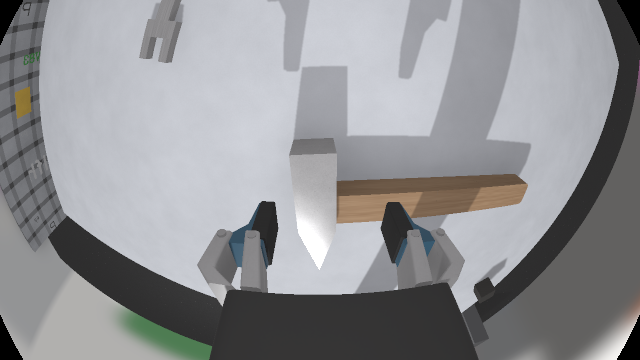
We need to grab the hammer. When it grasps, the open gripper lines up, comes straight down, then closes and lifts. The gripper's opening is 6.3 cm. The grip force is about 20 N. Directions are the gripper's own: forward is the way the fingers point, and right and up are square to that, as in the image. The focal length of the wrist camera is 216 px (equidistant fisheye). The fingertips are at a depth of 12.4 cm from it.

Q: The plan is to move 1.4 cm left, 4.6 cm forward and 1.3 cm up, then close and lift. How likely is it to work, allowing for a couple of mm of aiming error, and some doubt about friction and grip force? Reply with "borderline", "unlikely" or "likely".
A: likely

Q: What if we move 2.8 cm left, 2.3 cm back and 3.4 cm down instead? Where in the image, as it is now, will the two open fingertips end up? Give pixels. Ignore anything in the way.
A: (235, 276) and (336, 281)

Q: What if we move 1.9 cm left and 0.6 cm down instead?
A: (247, 221) and (350, 223)

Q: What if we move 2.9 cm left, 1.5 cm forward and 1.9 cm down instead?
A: (243, 222) and (332, 224)

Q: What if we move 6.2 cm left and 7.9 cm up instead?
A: (155, 87) and (268, 71)
